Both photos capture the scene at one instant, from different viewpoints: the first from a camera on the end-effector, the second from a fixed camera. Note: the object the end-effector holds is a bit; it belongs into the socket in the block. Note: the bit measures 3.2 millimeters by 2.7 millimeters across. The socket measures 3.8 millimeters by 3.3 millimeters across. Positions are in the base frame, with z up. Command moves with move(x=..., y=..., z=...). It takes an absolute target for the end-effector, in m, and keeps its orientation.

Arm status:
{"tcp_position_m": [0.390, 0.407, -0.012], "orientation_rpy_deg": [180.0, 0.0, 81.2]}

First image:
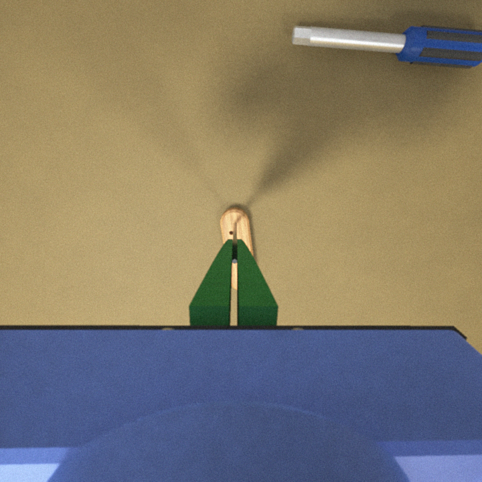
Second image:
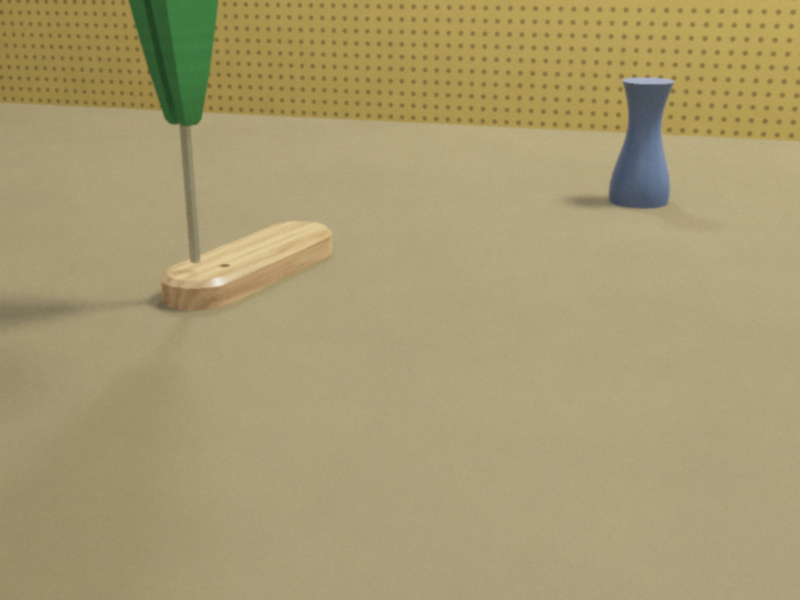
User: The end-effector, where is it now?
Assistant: [0.390, 0.407, -0.012]
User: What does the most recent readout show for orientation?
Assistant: [180.0, 0.0, 81.2]
